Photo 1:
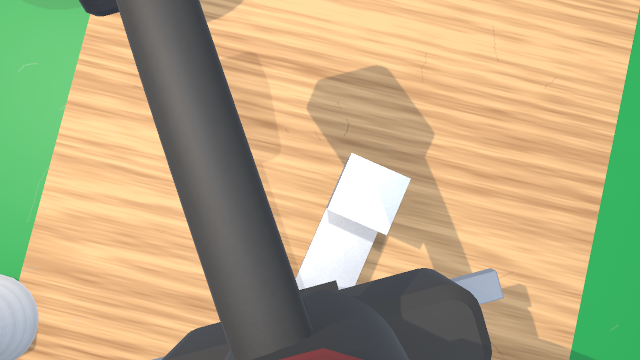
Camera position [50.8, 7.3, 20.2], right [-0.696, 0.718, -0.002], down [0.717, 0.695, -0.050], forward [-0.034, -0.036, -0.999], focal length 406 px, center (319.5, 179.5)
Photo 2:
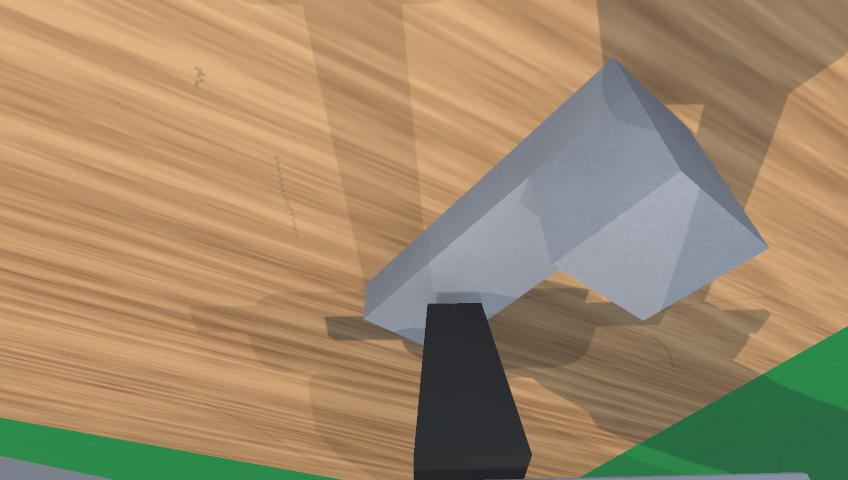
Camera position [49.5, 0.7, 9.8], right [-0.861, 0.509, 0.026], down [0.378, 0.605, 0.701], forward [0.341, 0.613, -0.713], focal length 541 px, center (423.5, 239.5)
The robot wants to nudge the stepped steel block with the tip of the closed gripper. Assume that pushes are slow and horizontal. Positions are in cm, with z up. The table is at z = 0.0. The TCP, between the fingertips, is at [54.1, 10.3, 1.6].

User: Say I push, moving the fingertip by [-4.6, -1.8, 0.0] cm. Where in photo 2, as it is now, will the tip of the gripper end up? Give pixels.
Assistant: [617, 188]

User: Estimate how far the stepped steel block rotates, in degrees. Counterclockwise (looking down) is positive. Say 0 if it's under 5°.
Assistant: 0

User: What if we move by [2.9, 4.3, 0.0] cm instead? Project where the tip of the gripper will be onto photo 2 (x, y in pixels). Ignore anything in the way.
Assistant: [438, 415]

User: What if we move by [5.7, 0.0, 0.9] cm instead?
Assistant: [268, 408]

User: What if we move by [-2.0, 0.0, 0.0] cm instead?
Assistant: [527, 285]

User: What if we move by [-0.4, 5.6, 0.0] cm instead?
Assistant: [552, 404]

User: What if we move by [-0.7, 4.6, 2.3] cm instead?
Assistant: [565, 465]

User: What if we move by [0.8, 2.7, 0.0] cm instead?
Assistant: [474, 372]
